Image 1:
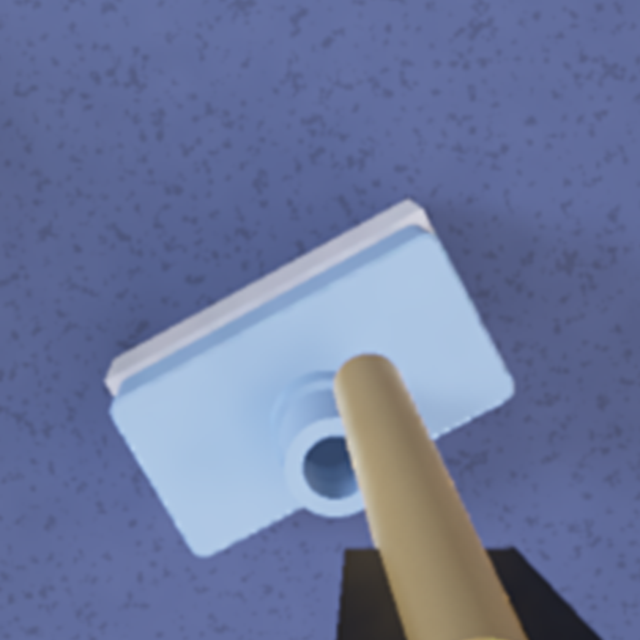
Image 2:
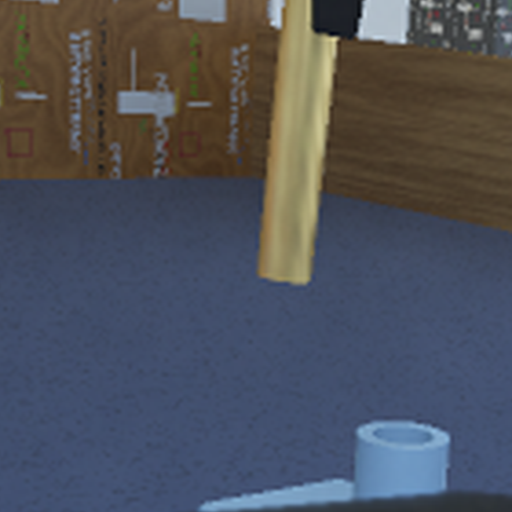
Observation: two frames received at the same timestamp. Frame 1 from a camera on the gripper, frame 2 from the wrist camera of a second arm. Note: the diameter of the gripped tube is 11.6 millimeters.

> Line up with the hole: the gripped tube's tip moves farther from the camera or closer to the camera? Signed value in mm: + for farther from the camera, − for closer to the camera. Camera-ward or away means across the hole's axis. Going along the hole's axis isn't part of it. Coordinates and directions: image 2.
2.8

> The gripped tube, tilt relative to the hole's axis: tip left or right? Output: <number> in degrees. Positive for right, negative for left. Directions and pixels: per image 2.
-3

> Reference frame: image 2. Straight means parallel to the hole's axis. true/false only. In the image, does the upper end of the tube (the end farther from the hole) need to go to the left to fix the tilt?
true

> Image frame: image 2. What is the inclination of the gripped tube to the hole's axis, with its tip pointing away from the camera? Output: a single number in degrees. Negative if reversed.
0
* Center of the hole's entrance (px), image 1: (336,467)
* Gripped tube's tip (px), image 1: (368,385)
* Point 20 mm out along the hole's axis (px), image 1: (347,509)
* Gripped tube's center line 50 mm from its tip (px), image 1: (424,539)
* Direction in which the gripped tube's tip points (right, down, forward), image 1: [0.00, -0.21, 0.98]
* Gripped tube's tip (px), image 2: (283,276)
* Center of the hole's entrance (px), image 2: (403,435)
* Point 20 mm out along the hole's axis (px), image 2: (410,351)
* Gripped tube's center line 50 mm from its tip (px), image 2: (308,39)
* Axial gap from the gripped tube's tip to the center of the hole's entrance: 35.1 mm
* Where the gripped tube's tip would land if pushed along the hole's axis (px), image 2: (276,430)
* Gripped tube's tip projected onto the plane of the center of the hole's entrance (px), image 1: (344,331)
